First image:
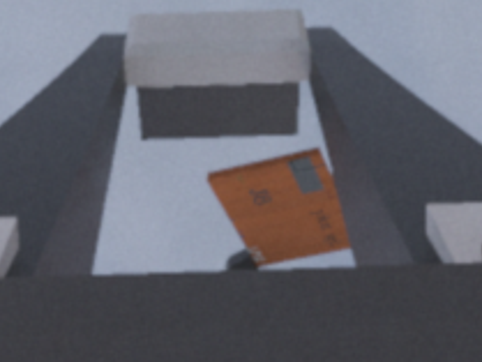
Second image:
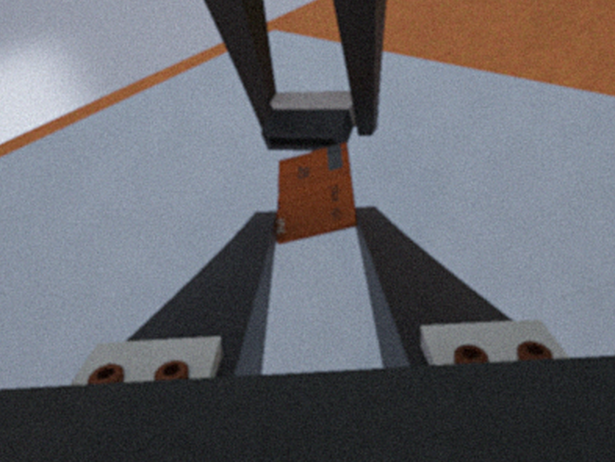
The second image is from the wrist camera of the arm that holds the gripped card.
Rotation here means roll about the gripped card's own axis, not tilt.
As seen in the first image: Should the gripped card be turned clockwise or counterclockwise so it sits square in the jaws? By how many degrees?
counterclockwise, 17°
